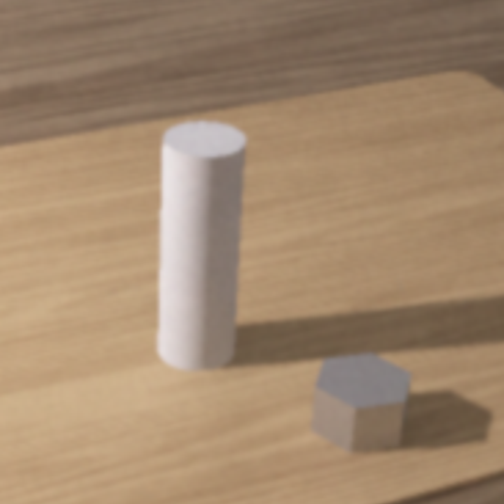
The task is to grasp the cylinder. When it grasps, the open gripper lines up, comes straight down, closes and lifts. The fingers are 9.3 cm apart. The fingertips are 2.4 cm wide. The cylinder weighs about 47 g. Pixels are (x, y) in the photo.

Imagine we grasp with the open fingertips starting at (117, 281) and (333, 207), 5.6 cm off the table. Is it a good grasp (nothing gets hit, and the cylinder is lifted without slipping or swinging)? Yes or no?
No
